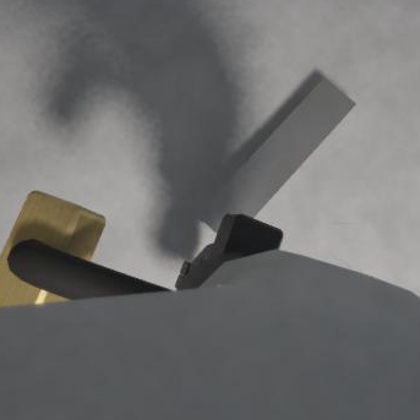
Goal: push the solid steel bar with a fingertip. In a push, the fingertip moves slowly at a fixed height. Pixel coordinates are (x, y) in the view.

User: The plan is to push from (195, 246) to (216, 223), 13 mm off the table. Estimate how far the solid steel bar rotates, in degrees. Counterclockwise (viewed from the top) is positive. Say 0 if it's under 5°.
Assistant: 0
